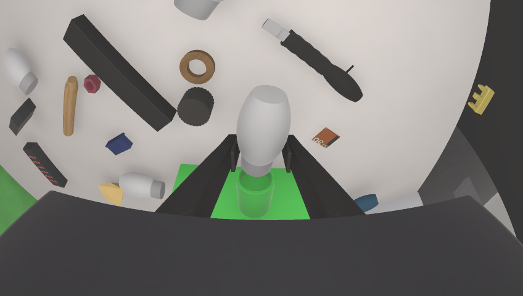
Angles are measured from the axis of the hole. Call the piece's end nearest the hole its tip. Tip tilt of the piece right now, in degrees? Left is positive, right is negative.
+5°
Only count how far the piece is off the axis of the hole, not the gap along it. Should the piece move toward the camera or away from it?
toward
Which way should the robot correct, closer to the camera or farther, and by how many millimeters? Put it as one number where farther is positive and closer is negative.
-4 mm
